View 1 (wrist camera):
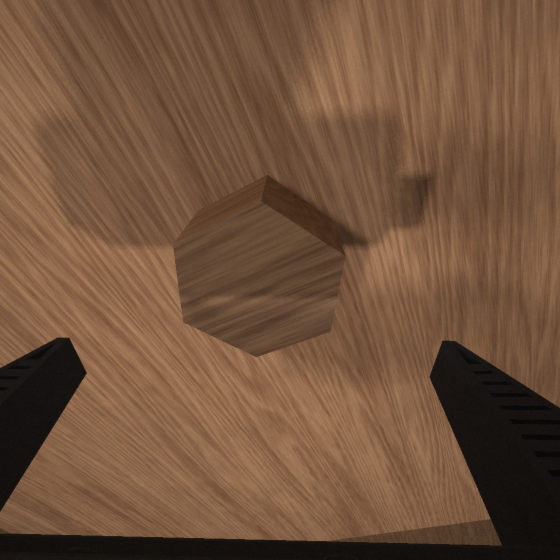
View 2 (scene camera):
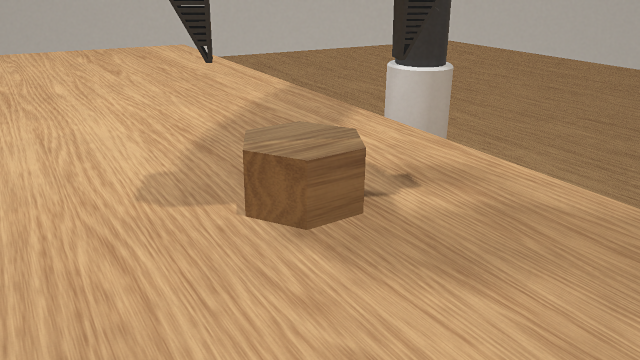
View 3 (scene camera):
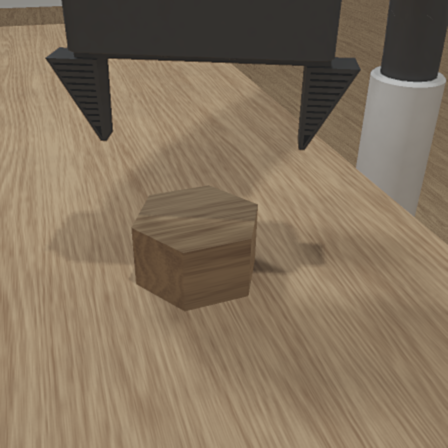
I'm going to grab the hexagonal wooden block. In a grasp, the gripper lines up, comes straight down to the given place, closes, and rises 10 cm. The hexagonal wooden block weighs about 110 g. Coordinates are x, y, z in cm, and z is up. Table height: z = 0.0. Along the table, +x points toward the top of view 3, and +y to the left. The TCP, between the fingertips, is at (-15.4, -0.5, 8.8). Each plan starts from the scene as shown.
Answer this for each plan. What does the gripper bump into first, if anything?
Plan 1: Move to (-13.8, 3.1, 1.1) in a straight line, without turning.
The hexagonal wooden block
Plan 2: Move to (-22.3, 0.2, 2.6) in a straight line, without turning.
Nothing
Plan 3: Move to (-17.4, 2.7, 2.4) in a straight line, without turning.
The hexagonal wooden block
